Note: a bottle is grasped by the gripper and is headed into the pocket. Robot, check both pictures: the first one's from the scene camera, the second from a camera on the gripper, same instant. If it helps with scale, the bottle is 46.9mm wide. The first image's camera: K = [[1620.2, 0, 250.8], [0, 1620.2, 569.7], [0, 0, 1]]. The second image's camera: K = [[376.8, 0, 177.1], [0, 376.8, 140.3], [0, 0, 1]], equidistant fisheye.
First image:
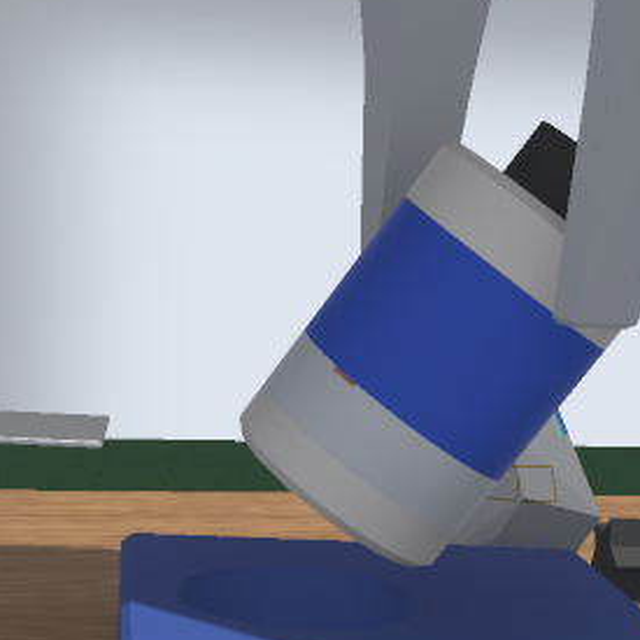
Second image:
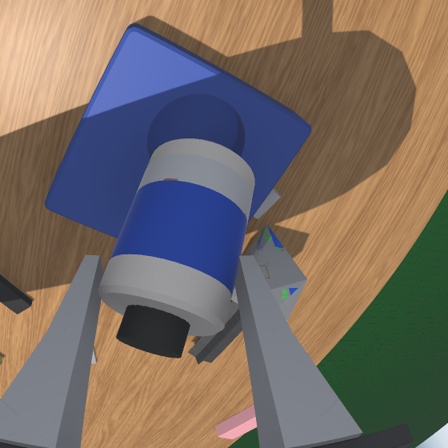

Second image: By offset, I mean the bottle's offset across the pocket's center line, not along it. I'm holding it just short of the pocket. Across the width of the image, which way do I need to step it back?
To the right.
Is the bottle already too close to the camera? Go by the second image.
No
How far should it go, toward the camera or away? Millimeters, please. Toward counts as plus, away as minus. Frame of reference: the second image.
+6 mm
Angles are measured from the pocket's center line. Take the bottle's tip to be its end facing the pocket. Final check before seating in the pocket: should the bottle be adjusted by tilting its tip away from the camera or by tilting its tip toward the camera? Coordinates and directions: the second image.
It should be adjusted by tilting its tip 19° away from the camera.
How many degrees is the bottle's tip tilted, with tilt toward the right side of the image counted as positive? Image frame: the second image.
28°
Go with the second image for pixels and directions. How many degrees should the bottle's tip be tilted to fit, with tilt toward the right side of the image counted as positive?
-28°
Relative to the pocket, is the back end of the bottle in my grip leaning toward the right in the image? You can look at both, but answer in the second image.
No
